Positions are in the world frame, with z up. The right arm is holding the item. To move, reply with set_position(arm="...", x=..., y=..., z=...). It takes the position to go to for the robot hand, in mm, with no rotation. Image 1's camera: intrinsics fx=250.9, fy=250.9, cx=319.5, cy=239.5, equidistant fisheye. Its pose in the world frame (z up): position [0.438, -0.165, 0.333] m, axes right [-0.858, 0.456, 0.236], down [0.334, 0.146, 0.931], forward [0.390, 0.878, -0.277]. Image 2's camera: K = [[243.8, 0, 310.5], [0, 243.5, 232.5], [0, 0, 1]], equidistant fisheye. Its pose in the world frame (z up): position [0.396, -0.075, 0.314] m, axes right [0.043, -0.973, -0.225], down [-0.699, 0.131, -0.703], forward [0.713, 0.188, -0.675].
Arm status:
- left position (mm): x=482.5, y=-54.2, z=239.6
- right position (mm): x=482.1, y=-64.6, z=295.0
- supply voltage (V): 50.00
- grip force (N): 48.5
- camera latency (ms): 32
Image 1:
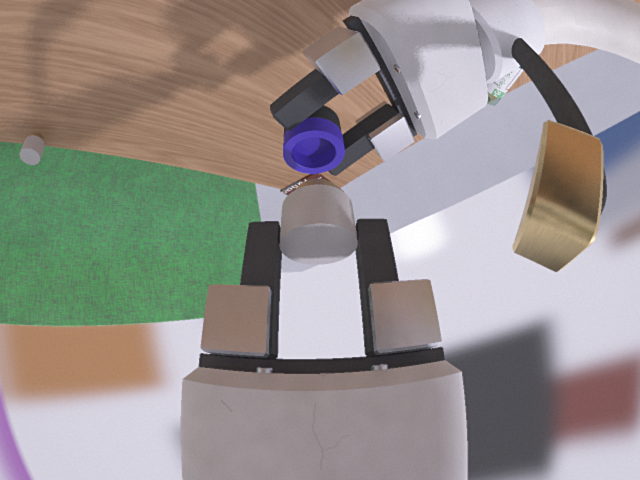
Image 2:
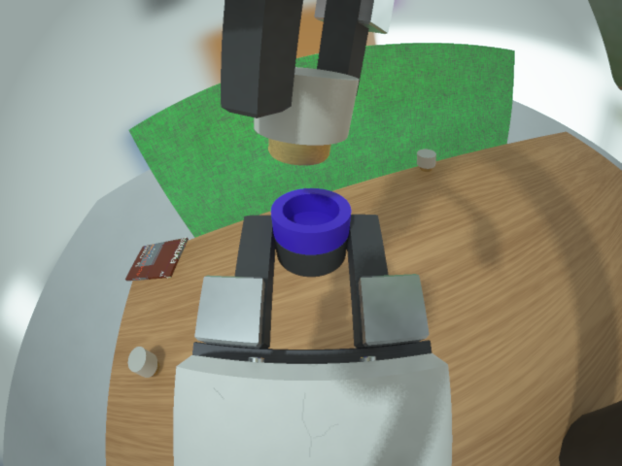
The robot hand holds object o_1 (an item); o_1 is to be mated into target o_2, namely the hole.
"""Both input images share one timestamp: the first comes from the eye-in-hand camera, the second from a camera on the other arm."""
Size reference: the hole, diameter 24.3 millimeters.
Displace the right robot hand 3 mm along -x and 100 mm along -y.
set_position(arm="right", x=479.1, y=-164.6, z=295.0)

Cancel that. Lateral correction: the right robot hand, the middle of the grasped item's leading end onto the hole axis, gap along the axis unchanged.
set_position(arm="right", x=479.7, y=-69.2, z=294.2)
